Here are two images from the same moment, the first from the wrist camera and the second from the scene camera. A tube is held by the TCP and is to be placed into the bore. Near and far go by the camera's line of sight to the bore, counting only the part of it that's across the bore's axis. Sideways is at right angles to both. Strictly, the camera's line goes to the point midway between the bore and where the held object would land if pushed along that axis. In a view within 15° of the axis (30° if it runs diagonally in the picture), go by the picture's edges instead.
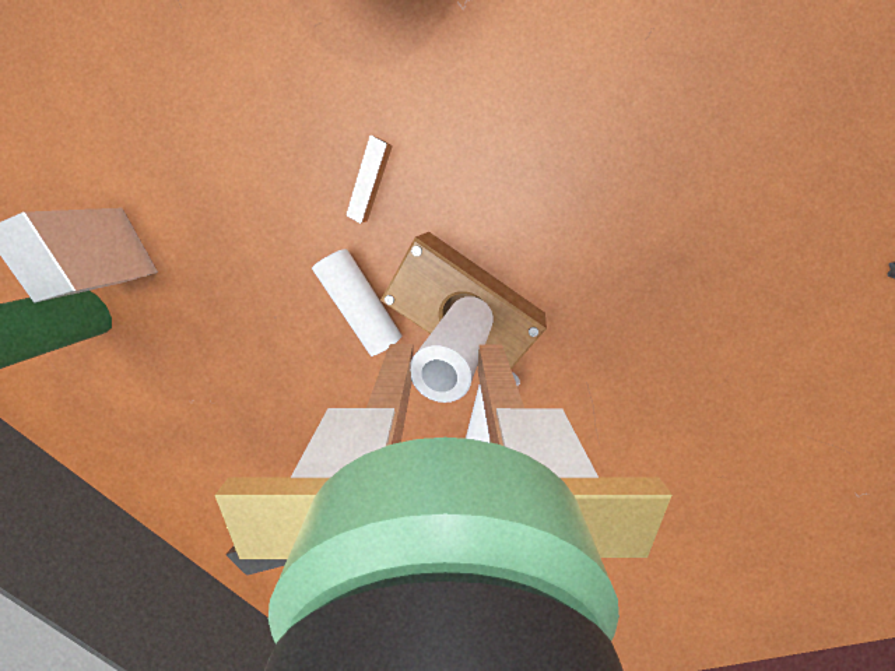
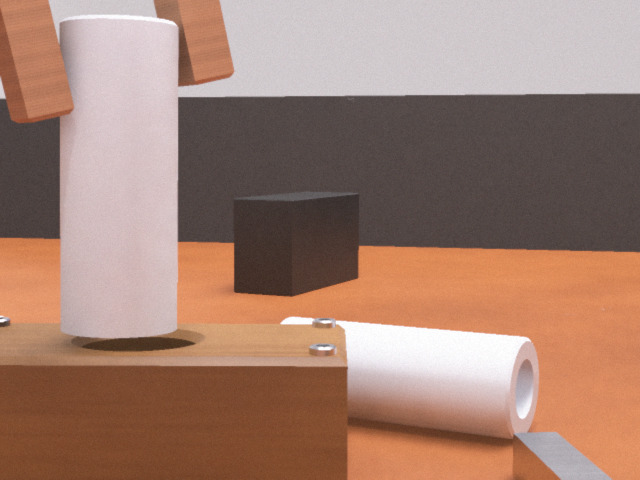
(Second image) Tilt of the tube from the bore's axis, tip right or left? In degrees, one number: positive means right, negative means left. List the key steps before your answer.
Tip at (119, 328)
50 mm back along its center line: (119, 116)
If it were straight, that would be at (115, 116)
The difference has a component of 3.5 px right
At about 4.36 px/mm, that's 3.5 / 4.36 = 0.8 mm
Its back end leans asin(0.8 / 50) = 1° that way, so its tip points left
So: -1
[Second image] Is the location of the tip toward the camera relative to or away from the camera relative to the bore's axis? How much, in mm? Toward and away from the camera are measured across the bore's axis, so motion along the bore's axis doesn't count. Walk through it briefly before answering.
The second image: tip at (119, 328), bore at (139, 338)
The first image: tip at (470, 318), bore at (463, 316)
Let g be the gap along the axis, d the offset away from the second image's camera, and s the offset to the right in the second image
s ≈ -4.6 mm
In the second image it looks 2.5 mm out along the axis: 0.98 g + 0.18 d = 2.5
In the first image it looks -1.1 mm out along the axis: 0.37 g + 0.92 d + 0.08 s = -1.1
Solving: g = 2.9 mm, d = -2.0 mm
So: Toward, 2.0 mm
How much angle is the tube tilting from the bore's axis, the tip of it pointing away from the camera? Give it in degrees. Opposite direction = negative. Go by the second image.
-1
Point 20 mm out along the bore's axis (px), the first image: (457, 327)
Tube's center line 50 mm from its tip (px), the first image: (451, 353)
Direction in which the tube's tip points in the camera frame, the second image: [-0.01, 1.00, 0.07]
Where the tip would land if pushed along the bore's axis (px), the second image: (119, 340)
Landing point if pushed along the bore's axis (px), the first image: (471, 316)
